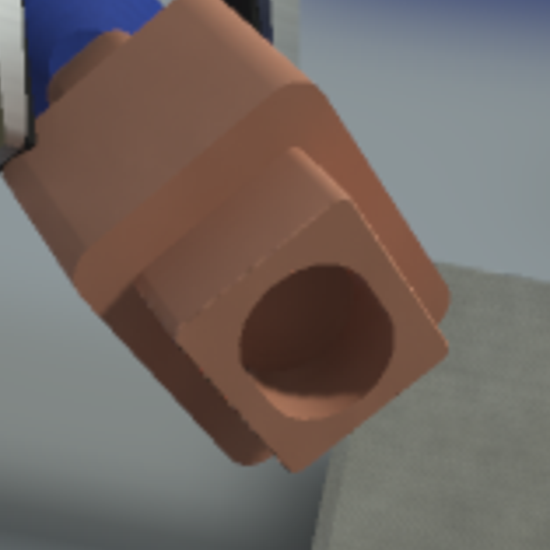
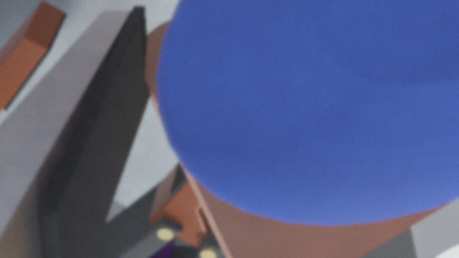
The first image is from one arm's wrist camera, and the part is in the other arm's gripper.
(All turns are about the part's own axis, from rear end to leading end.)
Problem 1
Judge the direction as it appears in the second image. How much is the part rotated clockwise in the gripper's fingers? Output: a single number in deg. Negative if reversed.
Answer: -29
